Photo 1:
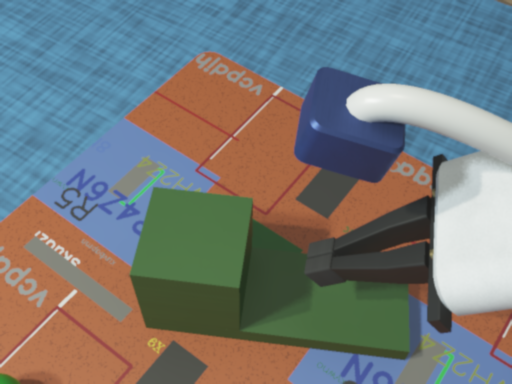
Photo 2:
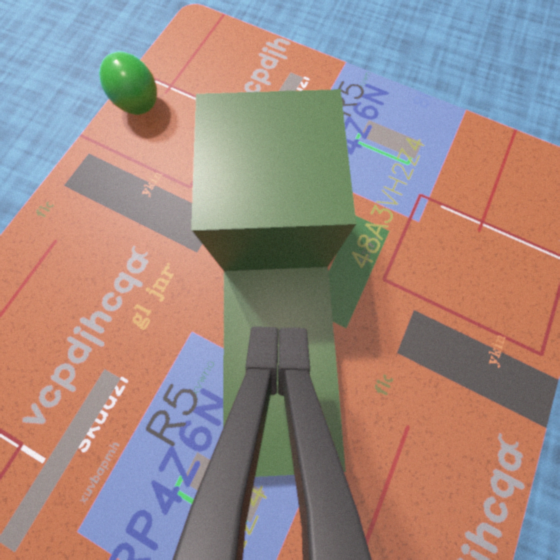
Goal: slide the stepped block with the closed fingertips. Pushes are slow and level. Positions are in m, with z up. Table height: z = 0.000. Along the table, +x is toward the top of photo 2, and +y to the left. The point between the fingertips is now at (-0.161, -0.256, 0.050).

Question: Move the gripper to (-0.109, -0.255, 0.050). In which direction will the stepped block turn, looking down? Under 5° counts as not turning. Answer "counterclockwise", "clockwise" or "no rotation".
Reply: no rotation

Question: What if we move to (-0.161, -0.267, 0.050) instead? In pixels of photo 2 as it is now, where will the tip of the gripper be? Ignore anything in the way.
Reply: (308, 341)

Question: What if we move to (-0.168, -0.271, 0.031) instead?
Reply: (313, 357)
